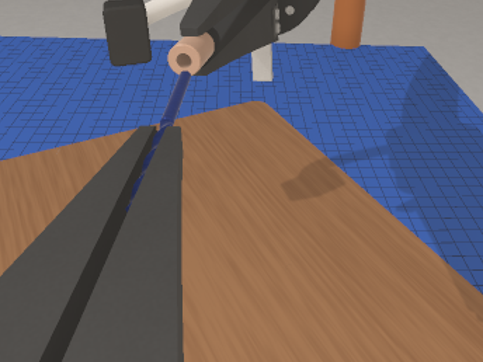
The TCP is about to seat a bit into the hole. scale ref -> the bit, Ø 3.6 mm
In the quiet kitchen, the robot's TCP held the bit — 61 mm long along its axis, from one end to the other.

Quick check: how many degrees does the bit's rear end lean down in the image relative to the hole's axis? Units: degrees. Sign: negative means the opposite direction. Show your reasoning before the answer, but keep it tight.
Leading end at (185, 75)
30 mm back along its center line: (164, 129)
If it were straight, that would be at (148, 118)
The difference has a component of 11.0 px down in the image
At about 3.41 px/mm, that's 11.0 / 3.41 = 3.2 mm
Its rear end leans asin(3.2 / 30) = 6° that way, so its leading end points up in the image
Answer: 6
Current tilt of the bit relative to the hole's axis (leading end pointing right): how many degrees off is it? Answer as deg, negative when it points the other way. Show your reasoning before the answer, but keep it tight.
Leading end at (185, 75)
30 mm back along its center line: (164, 129)
If it were straight, that would be at (148, 118)
The difference has a component of 14.6 px right
At about 3.63 px/mm, that's 14.6 / 3.63 = 4.0 mm
Its rear end leans asin(4.0 / 30) = 8° that way, so its leading end points left
Answer: -8
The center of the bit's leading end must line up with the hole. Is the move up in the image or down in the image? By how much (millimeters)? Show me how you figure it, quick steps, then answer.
Leading end at (185, 75), hole at (183, 60)
Gap along the axis ≈ 5.7 mm
Pushed straight in, it lands at (191, 68)
Its miss has a component of 7.4 px down in the image
Scale that way ≈ 2.86 px/mm
Offset = 7.4 / 2.86 = 2.6 mm
Answer: up, 2.6 mm
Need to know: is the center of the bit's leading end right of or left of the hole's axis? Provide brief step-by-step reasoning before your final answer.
Leading end at (185, 75), hole at (183, 60)
Gap along the axis ≈ 5.7 mm
Pushed straight in, it lands at (191, 68)
Its miss has a component of 7.0 px right
Scale that way ≈ 2.95 px/mm
Offset = 7.0 / 2.95 = 2.4 mm
Answer: right
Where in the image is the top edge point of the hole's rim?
(183, 53)
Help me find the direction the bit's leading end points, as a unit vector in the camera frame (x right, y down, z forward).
[0.03, -0.46, 0.89]
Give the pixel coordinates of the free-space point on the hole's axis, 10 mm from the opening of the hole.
(173, 72)
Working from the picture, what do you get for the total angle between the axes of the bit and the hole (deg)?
10°
